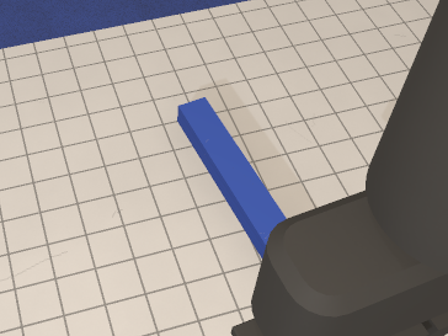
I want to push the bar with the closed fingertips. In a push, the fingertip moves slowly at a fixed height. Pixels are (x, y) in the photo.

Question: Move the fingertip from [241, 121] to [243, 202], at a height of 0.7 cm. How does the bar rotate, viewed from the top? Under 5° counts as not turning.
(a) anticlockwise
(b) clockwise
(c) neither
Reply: a
